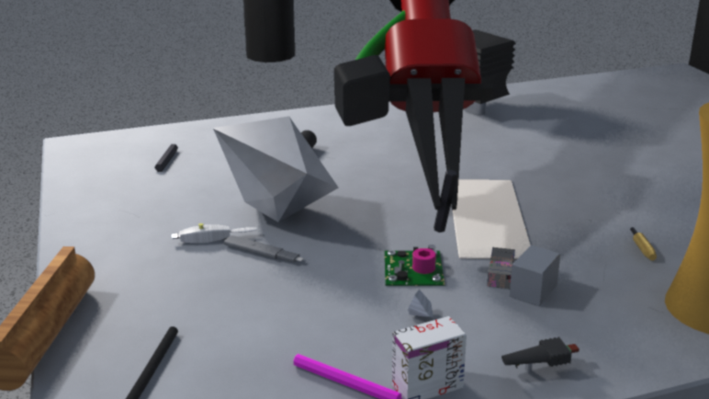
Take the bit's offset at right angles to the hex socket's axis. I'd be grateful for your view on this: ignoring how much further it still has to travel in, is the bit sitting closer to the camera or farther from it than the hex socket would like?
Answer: farther
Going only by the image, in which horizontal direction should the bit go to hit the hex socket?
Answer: Leftward
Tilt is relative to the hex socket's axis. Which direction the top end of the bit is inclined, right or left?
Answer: It is inclined to the right.
